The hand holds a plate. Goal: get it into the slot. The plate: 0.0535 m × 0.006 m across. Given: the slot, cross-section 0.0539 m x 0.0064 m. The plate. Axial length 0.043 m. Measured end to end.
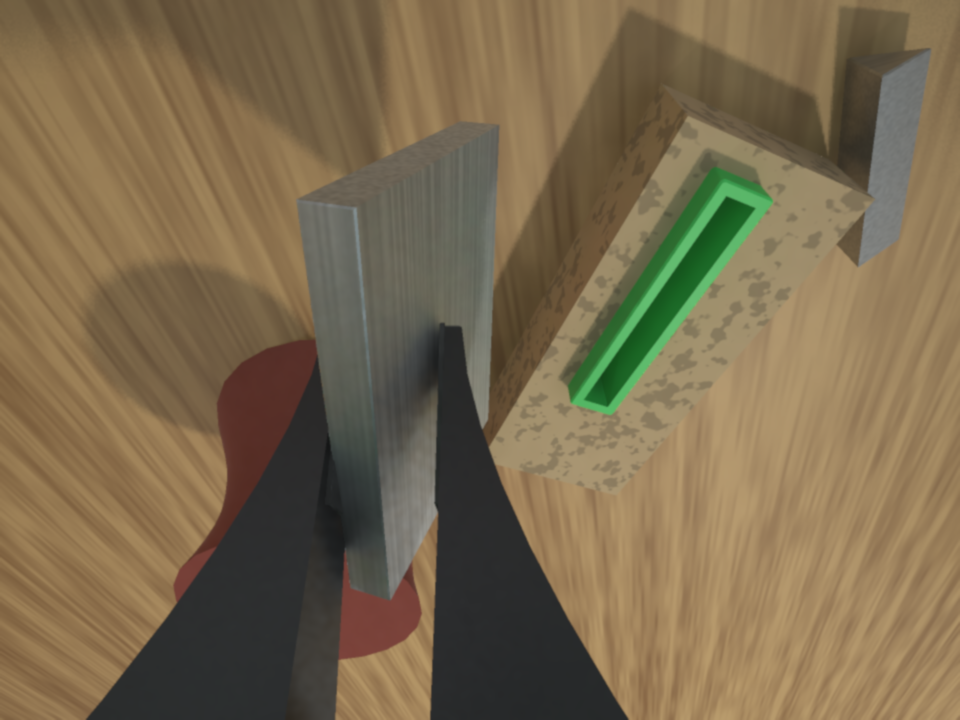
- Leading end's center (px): [476, 289]
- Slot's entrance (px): [658, 316]
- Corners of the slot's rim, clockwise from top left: [726, 195], [756, 208], [607, 407], [583, 400]
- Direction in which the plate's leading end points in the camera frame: [0.32, -0.49, 0.81]
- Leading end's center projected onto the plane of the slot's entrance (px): [476, 248]
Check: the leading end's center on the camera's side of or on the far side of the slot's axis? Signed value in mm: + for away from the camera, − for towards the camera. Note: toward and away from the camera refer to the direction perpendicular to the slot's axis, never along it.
-25
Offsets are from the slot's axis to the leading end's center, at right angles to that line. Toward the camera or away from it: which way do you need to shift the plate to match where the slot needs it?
Away
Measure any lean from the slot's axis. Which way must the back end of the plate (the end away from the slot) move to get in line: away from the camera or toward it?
Away from the camera
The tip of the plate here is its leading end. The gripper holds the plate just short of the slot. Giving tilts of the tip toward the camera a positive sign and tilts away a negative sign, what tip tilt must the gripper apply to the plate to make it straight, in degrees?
+14°
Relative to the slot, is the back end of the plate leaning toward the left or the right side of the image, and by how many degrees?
Toward the left side, 15 degrees
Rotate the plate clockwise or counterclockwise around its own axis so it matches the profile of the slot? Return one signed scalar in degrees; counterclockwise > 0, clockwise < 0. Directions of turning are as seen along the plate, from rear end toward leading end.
-21
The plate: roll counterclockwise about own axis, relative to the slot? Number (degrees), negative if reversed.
21
